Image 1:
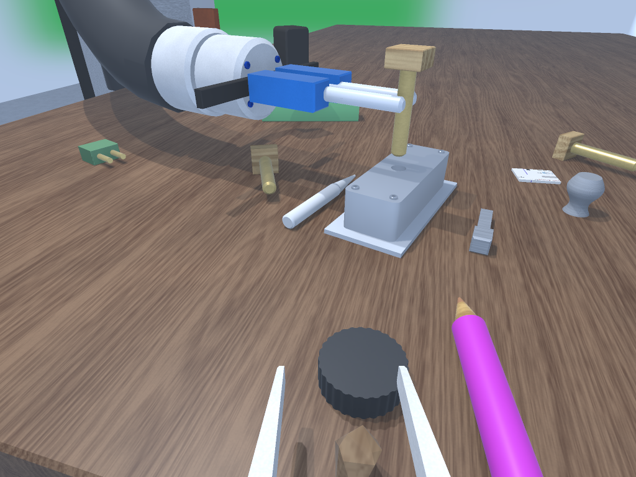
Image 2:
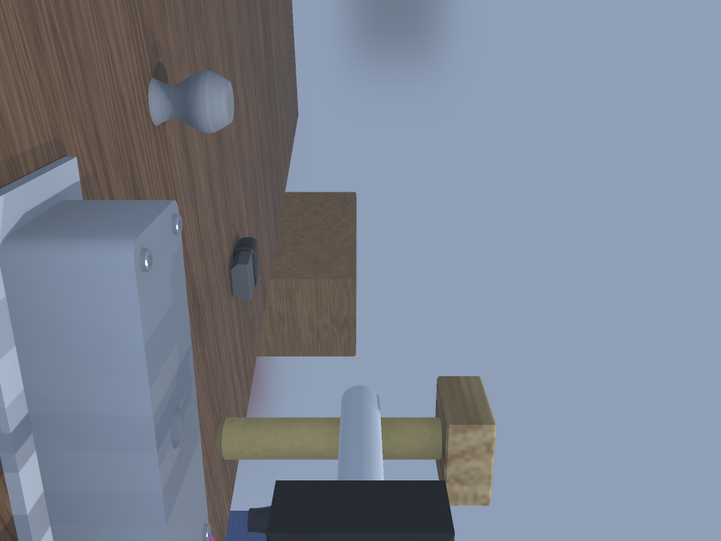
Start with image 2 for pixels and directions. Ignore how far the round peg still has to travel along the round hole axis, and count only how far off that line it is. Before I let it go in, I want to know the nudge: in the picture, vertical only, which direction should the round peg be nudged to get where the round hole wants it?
Up
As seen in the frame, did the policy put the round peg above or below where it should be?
Below
